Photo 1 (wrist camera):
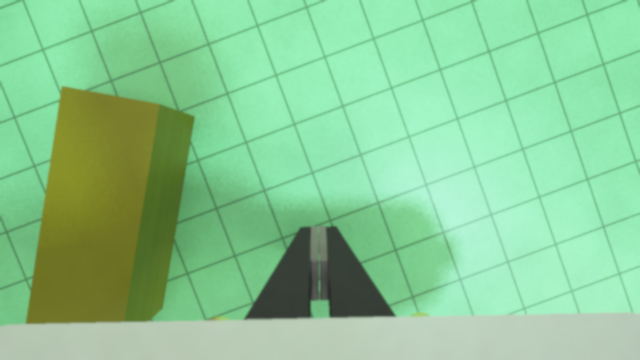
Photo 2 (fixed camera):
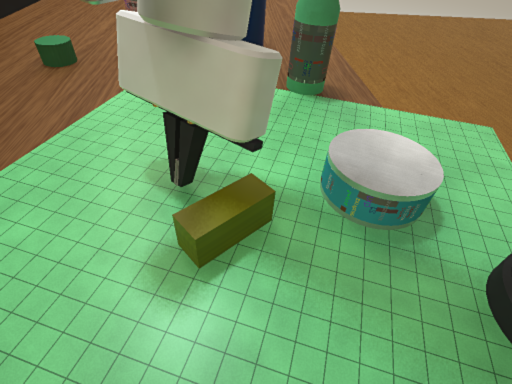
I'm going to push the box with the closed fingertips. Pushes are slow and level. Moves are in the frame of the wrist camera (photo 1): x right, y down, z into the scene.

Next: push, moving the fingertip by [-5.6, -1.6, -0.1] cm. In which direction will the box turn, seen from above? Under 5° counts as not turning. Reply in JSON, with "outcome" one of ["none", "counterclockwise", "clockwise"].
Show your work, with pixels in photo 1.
The push goes from [318, 243] to [142, 193].
In photo 1, it goes mostly left.
The center of mass is at [119, 212]. Projected to the push's height, it's at [133, 208].
The push's line passes above the center of mass.
Pushing left, above the center of mass, turns it counterclockwise.
Answer: {"outcome": "counterclockwise"}
